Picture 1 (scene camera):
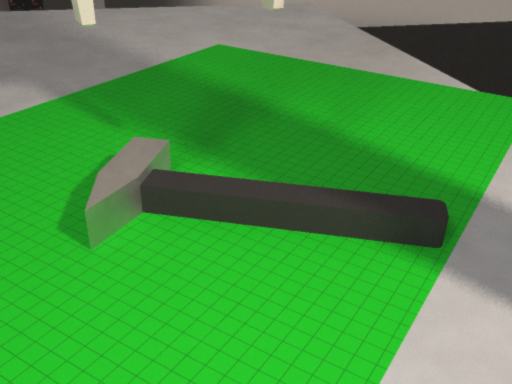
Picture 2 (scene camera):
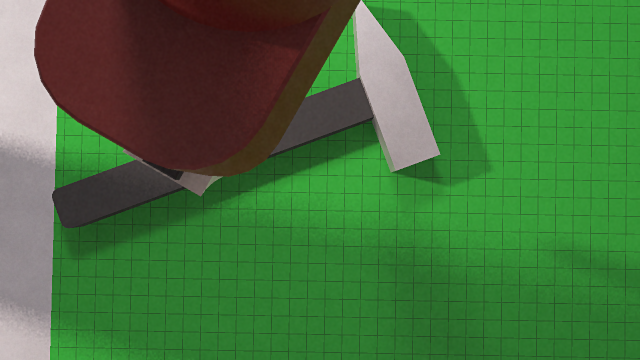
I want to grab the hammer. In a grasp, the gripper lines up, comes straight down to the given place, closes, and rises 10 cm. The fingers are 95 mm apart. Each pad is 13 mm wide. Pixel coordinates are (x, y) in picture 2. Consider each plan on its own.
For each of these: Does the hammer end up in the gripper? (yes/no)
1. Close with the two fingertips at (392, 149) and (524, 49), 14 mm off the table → no
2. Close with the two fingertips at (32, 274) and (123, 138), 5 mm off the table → no
